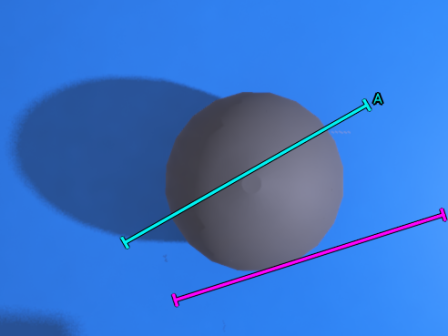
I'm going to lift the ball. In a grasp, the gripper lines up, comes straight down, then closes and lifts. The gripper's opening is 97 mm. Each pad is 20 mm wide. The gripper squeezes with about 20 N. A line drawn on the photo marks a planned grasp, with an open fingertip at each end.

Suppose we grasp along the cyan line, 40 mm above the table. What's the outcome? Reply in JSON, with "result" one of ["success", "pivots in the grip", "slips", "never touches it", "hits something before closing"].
{"result": "success"}
